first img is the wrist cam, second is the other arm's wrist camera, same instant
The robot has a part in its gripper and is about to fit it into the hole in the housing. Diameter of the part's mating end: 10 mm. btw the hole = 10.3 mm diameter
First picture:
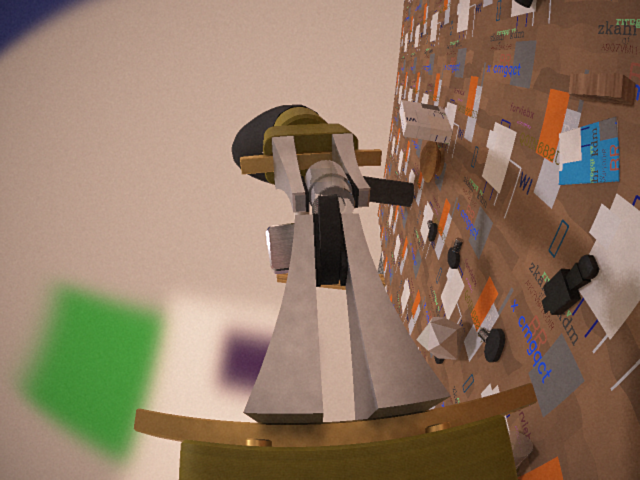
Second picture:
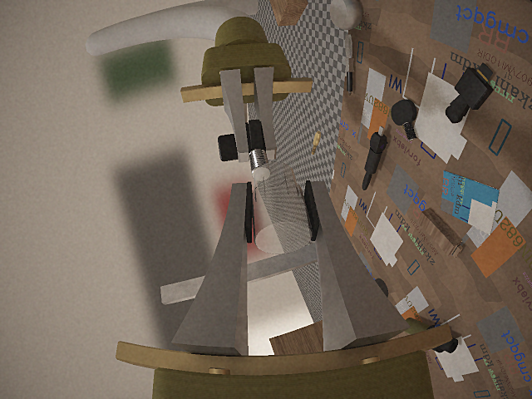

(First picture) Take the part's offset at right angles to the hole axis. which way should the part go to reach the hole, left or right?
right
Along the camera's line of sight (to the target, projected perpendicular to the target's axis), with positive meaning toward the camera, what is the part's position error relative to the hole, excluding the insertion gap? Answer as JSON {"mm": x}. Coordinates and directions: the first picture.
{"mm": 6}
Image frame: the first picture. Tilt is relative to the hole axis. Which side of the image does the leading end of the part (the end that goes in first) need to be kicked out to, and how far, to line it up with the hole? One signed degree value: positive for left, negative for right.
3°
